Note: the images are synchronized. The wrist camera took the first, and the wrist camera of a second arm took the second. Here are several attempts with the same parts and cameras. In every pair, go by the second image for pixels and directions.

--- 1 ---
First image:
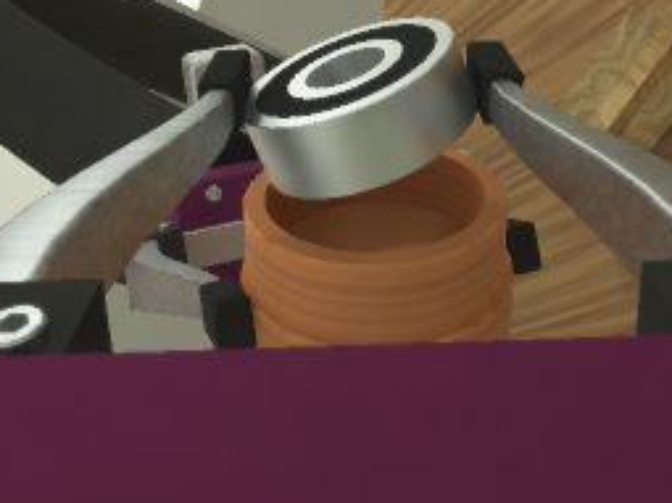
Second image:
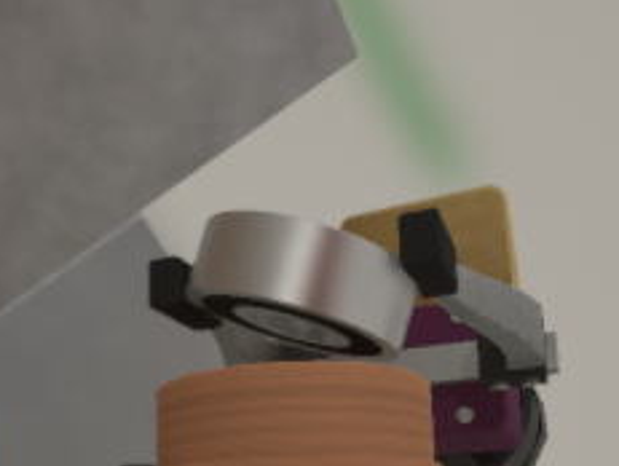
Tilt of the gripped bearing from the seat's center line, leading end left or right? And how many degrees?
Left, 18°
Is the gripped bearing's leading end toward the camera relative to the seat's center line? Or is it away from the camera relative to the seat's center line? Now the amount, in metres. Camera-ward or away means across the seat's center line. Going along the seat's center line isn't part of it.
Toward, 0.0001 m
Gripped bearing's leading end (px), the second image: x=291, y=327
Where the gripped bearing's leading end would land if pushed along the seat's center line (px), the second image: x=294, y=391

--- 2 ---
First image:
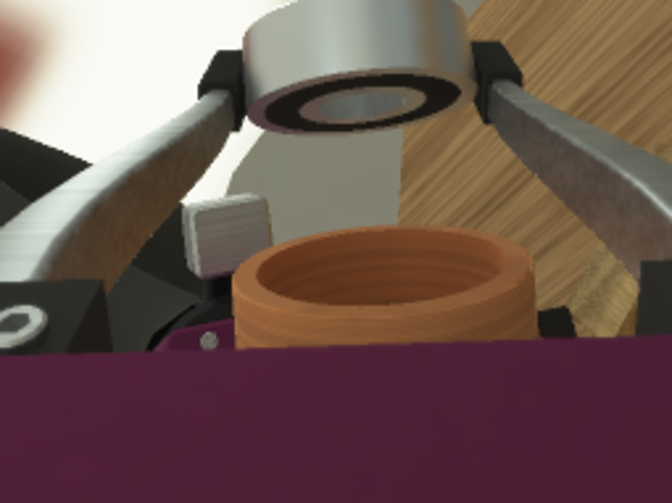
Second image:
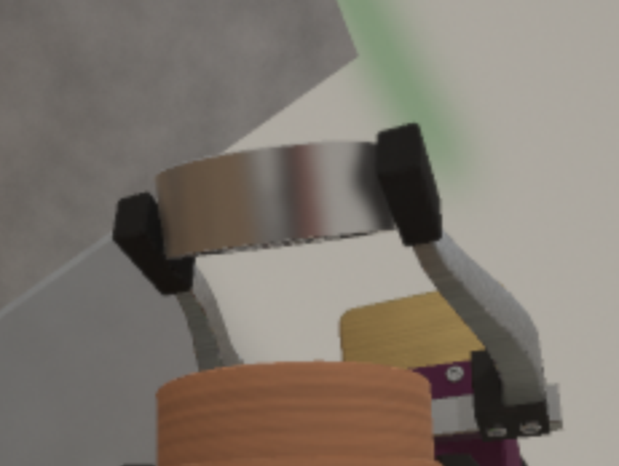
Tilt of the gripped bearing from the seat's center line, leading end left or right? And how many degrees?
Right, 5°
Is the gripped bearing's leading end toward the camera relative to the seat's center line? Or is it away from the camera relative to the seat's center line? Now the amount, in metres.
Toward, 0.0072 m
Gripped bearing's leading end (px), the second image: x=280, y=244
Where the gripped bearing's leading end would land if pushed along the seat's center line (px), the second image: x=285, y=384

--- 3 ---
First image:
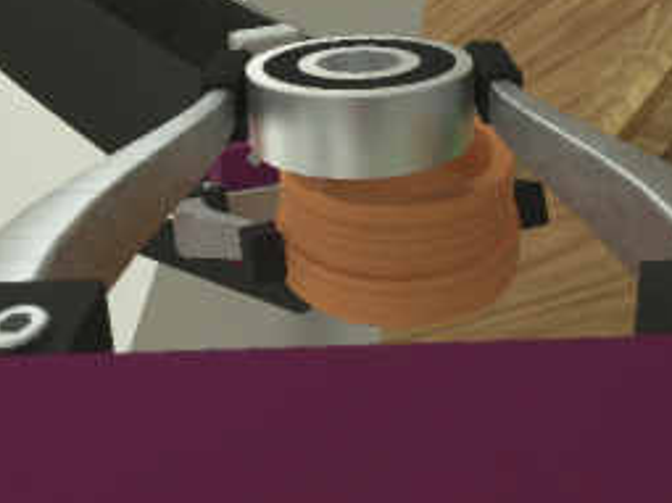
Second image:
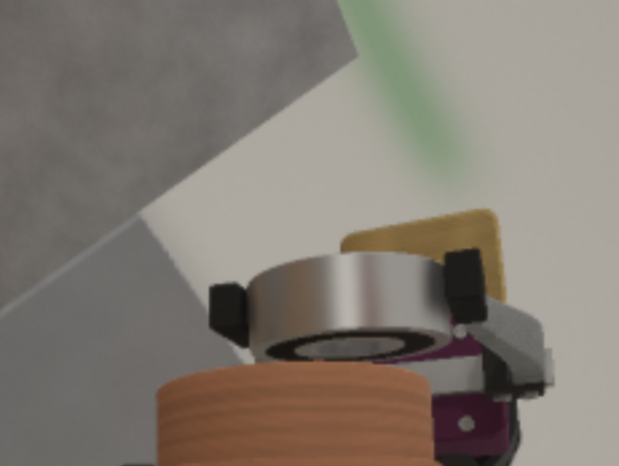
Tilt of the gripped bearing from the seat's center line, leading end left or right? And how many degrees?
Right, 1°
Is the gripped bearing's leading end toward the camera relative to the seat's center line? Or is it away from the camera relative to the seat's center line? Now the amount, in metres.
Away, 0.0165 m
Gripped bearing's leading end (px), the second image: x=349, y=348
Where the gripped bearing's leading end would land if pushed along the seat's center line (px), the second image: x=352, y=404

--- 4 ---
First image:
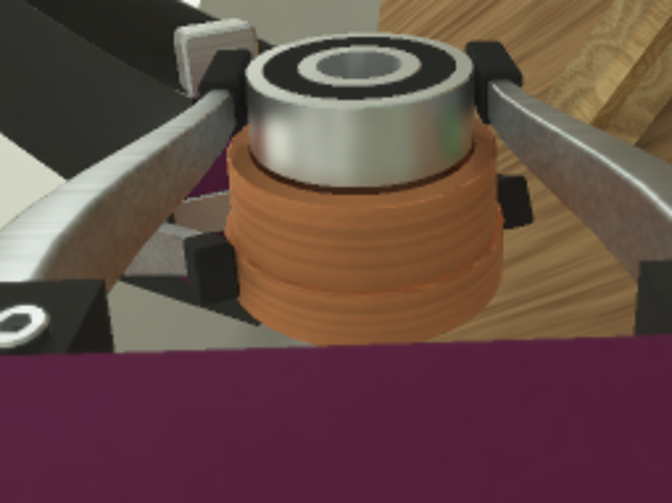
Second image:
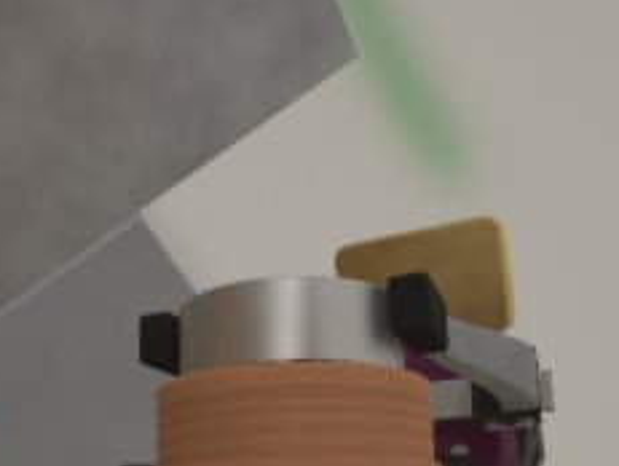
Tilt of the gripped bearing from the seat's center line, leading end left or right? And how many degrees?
0°
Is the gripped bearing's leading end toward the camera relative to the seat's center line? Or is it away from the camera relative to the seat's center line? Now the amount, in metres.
0.0000 m
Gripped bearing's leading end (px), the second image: x=292, y=385
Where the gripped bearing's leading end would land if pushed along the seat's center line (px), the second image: x=292, y=391

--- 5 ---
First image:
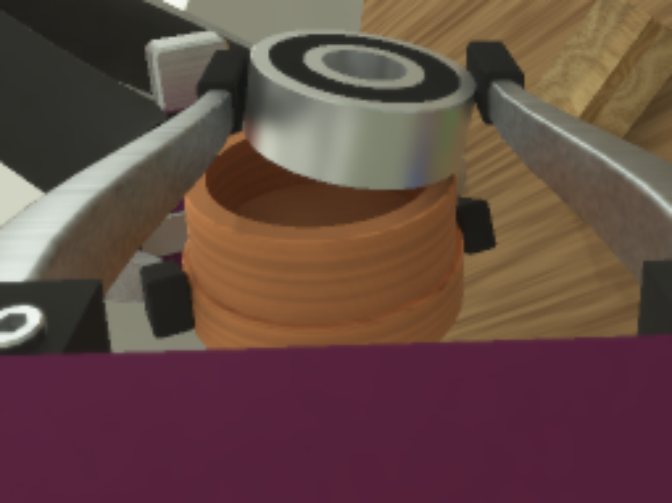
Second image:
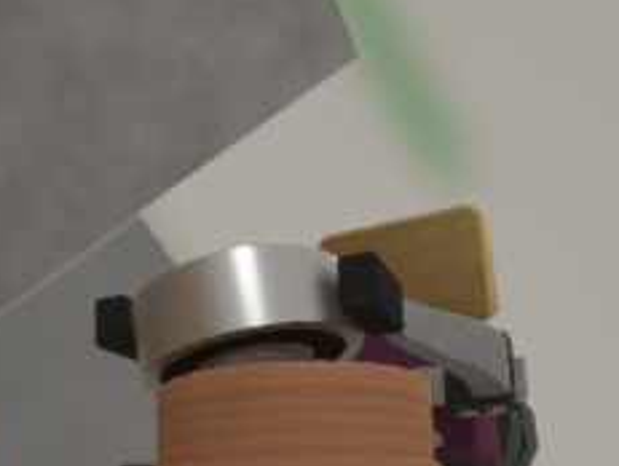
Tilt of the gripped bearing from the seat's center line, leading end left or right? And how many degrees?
Right, 9°
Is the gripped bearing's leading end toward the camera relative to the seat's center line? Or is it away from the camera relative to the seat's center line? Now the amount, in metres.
Toward, 0.0004 m
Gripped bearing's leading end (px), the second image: x=253, y=365
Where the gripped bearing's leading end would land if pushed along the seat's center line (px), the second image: x=254, y=392
